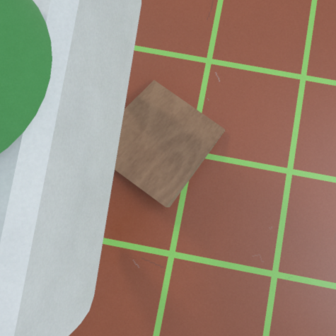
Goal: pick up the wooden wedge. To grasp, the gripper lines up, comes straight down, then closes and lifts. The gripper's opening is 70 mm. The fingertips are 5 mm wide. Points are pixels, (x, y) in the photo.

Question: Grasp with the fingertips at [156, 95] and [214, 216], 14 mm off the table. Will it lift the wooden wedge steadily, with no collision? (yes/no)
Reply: no
